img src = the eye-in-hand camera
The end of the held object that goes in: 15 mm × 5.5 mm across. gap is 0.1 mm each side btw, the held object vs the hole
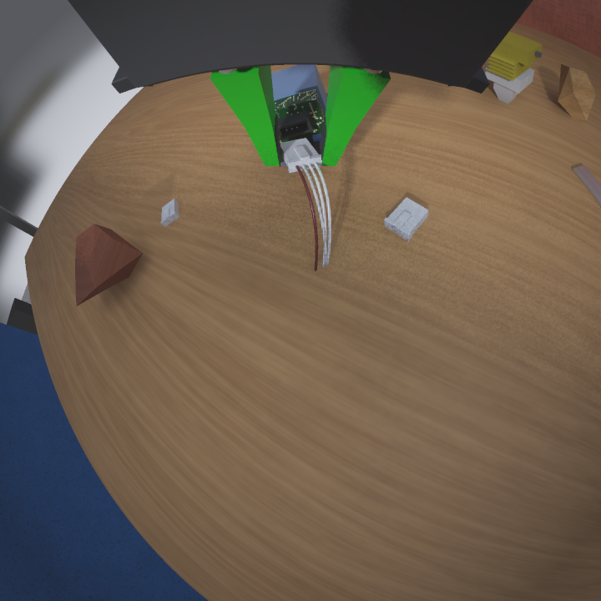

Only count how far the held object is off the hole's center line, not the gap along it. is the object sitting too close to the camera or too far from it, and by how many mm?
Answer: too far from the camera, 2 mm
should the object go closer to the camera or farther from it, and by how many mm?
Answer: closer to the camera, 2 mm
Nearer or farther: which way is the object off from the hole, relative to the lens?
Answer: Farther
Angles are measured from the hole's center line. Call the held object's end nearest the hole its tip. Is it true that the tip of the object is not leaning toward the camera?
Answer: Yes
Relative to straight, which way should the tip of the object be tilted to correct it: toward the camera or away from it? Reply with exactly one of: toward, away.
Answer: toward
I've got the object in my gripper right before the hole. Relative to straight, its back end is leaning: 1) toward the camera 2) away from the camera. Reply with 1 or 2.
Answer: 1
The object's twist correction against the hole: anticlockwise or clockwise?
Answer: The twist correction is anticlockwise.
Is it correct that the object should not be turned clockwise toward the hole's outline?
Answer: Yes
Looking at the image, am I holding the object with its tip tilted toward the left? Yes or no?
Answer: Yes
